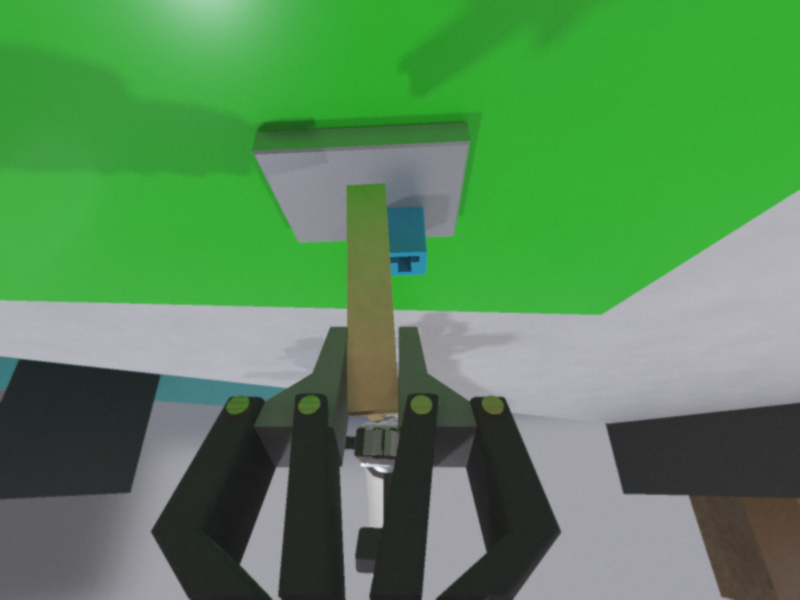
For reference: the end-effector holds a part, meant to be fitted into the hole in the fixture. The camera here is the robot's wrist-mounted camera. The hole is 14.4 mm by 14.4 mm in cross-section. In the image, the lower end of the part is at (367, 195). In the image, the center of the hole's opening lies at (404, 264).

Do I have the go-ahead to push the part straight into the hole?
Not yet. Swing the part's rear end 2.3° to the left, pivoting on its tip. Shift the part 14.4 mm to the right and 50.1 mm further from the camera. Then guide it straight in.

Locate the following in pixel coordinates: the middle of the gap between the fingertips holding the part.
(375, 350)

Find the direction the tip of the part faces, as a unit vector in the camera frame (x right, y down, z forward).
[-0.07, -0.90, 0.43]

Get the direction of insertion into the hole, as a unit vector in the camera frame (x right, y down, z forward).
[-0.03, -0.90, 0.43]

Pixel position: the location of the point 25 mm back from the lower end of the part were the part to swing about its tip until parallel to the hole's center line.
(366, 257)

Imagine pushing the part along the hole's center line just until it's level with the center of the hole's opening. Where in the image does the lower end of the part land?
(367, 191)
